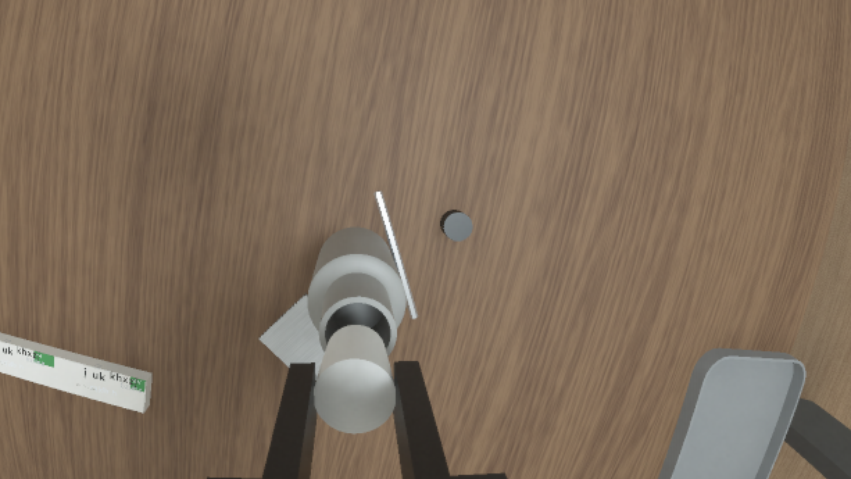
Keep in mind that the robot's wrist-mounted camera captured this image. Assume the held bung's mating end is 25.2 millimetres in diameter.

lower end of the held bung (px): (355, 352)
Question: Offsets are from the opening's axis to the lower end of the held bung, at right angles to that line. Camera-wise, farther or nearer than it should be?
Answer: Farther
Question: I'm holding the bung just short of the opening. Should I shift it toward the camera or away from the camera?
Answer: I should shift it toward the camera.
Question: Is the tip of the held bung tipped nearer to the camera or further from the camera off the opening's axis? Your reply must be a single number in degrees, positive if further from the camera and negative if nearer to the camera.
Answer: 0
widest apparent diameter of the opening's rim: 66 px
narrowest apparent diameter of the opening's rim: 62 px
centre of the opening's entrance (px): (357, 334)
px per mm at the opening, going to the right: 2.6
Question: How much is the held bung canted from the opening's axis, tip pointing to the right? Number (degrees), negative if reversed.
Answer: 1
